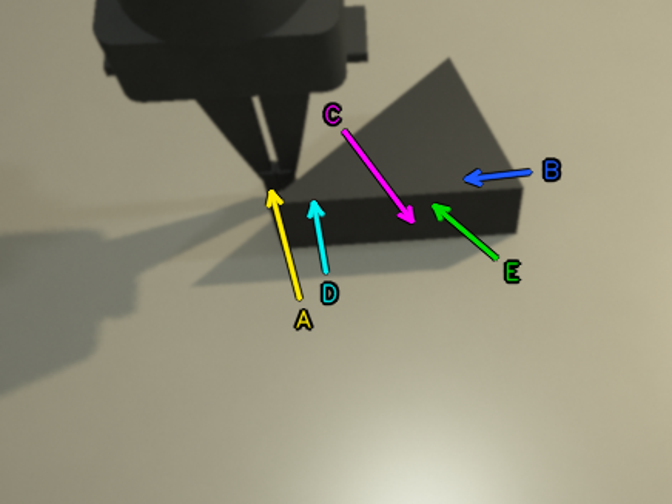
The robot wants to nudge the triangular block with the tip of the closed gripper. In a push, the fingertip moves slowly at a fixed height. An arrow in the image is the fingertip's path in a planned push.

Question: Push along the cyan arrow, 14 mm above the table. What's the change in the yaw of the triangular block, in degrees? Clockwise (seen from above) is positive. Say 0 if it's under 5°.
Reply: 17
